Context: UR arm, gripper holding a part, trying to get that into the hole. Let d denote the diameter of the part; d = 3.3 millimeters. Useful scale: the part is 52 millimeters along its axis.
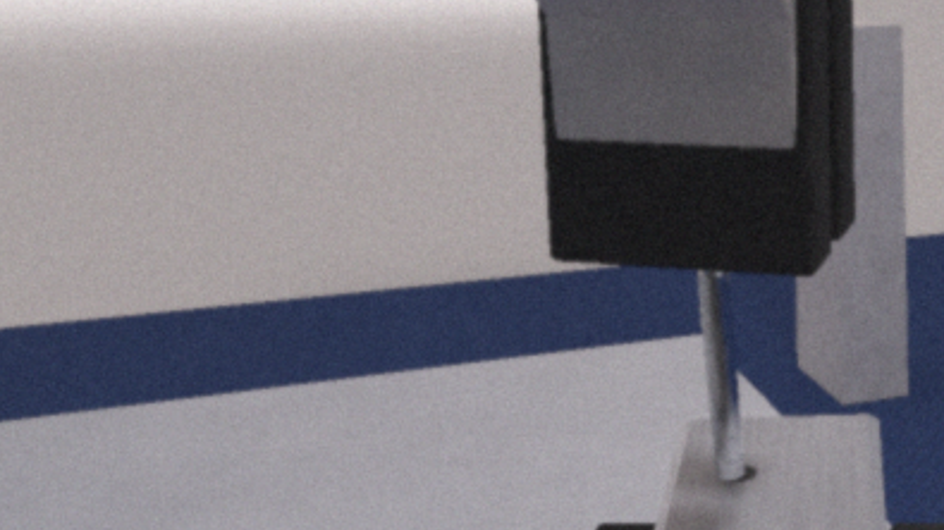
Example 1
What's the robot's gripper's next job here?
Tilt the part's back end 3 degrees right and 3 degrees to the far side, pivoting on its leading end. Shift the part 1.1 mm right and 0.9 mm to the far side. Then push it straight in.
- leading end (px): x=729, y=474
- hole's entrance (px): x=740, y=473
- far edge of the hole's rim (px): x=739, y=464
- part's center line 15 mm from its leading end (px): x=719, y=344
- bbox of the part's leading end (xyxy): [714, 465, 745, 483]
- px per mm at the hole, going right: 9.4
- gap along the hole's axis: 0.4 mm
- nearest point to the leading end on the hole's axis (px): x=739, y=469
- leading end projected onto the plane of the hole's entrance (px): x=729, y=478
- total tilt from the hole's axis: 4 degrees
